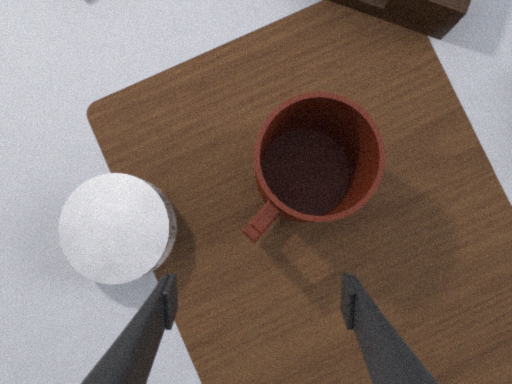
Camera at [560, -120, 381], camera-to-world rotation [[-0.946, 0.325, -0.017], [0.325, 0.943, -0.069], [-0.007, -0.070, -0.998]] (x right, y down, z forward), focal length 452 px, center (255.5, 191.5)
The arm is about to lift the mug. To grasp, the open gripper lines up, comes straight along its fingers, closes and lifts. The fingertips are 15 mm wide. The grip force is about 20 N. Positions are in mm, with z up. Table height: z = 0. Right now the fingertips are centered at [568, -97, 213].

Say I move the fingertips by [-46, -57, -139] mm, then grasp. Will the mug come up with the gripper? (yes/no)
yes

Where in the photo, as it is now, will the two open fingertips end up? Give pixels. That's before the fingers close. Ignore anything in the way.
[251, 158] and [339, 158]

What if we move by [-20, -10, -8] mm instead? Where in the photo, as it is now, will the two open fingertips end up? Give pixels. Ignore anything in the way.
[222, 246] and [377, 245]

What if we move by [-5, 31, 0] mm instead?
[218, 368] and [383, 368]
